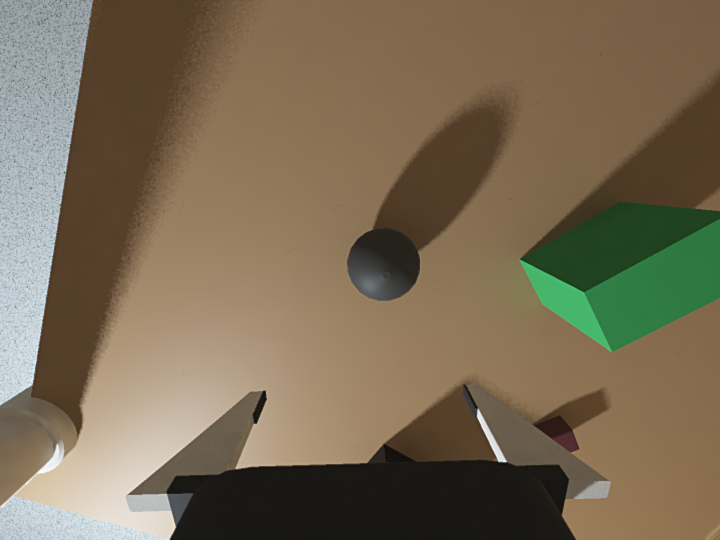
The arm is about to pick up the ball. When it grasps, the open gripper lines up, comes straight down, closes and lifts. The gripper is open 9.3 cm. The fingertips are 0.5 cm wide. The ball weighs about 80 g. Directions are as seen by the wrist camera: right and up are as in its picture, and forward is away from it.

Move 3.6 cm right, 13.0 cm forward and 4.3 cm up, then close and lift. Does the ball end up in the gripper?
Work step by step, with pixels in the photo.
Open fingertips: (350, 288) and (455, 284)
Their height above the table: 3.5 cm
Way in: clear.
The fingers overlap it by 2.3 cm from their tips.
They meet a corner or a slope.
That's too steep for friction to hold.
Answer: No.

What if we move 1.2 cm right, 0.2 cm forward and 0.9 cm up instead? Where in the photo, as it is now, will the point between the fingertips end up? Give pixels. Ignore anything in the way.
(388, 370)

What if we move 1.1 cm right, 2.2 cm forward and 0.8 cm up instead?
(383, 361)

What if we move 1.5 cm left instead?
(332, 391)

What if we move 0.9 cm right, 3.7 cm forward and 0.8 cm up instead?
(378, 354)
